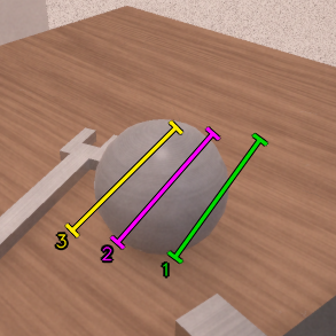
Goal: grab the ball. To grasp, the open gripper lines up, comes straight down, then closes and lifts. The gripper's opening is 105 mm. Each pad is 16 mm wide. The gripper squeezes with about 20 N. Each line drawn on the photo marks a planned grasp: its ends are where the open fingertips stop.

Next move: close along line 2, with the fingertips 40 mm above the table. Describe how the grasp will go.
It's held firmly, and lifts cleanly.
